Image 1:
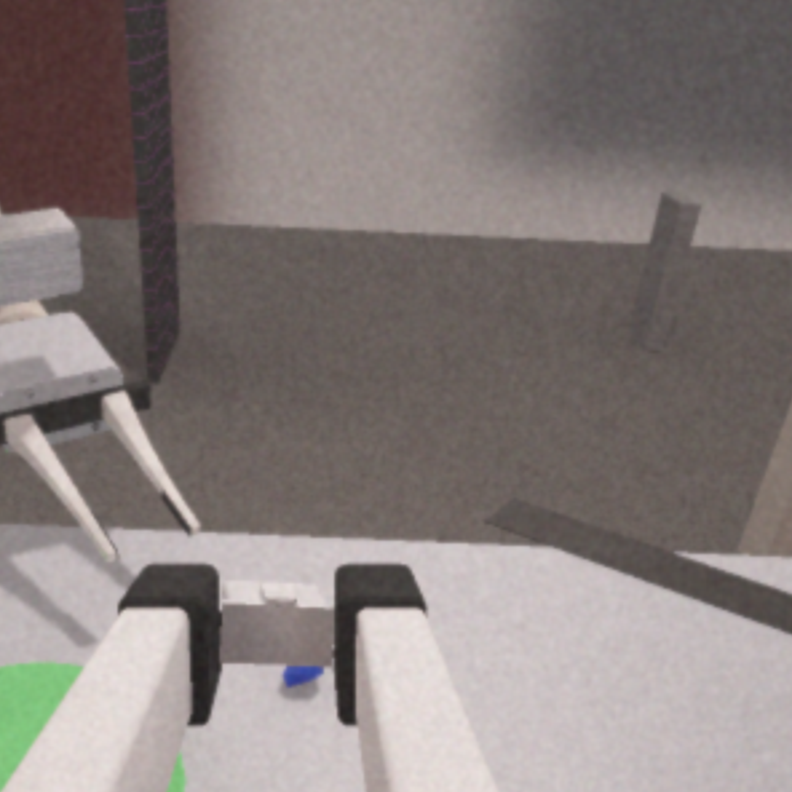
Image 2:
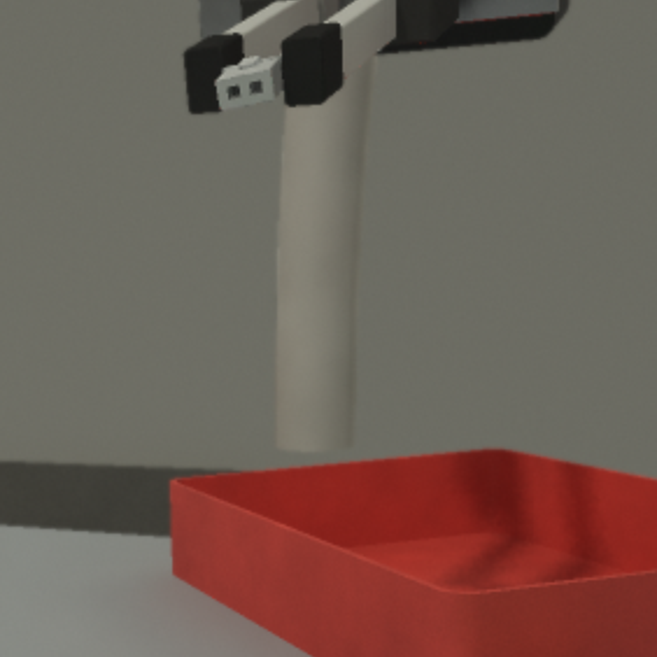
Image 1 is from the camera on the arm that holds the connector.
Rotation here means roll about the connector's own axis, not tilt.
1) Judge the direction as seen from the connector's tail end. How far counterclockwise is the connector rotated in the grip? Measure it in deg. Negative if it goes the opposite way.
-5
